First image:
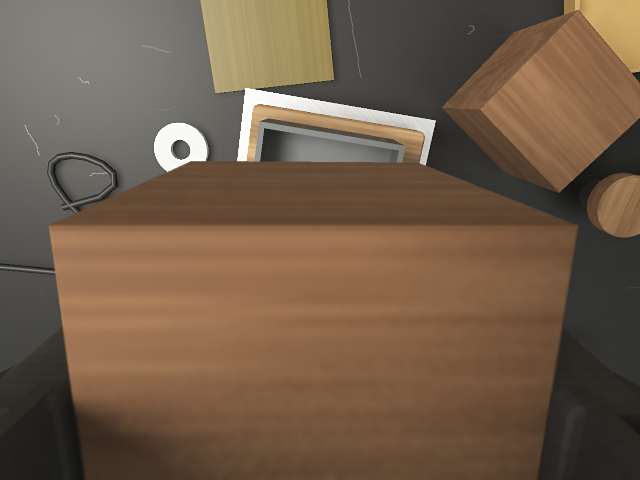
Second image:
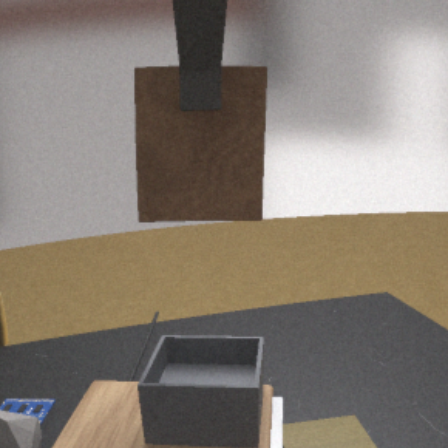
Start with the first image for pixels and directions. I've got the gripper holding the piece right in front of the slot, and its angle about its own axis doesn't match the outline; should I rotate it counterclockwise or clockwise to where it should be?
Rotate it 9° clockwise.
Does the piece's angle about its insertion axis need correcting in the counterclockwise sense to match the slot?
No.
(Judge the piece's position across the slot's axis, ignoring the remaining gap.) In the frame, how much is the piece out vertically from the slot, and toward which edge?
1 mm, toward the top edge
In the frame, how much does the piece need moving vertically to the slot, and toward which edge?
1 mm, toward the bottom edge
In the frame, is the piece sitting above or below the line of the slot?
Above
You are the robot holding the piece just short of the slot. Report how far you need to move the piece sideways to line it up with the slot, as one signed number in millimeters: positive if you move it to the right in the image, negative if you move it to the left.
+4 mm
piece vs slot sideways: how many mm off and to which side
4 mm, left
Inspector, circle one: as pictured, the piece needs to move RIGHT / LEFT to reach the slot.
Right
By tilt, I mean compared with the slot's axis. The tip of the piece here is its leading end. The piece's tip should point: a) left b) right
b
